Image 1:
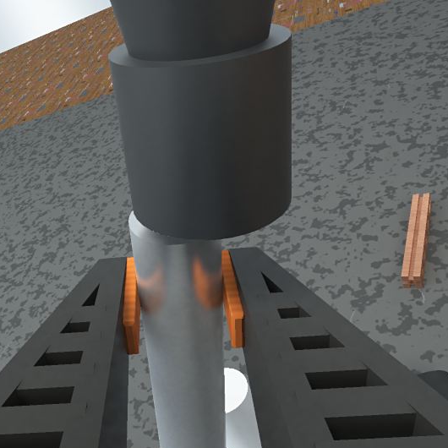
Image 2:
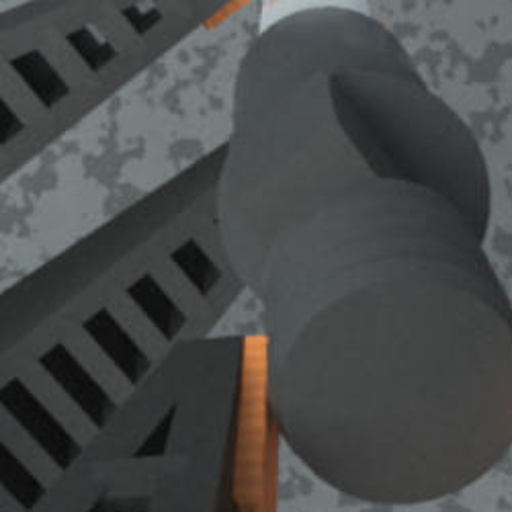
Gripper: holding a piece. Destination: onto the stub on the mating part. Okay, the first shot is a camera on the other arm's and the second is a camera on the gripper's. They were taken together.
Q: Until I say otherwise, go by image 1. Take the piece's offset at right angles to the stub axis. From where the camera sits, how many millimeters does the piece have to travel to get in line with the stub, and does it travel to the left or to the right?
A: 4.5 mm, to the left
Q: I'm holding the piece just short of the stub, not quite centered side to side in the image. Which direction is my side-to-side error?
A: Rightward.
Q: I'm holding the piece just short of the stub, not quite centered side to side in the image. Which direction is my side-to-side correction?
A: Leftward.
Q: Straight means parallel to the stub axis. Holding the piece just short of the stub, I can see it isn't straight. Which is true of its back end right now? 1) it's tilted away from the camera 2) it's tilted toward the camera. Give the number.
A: 1
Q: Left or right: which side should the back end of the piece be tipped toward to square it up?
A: Right
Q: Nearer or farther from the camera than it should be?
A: nearer
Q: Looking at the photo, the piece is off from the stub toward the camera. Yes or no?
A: Yes
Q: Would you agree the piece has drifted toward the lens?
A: Yes
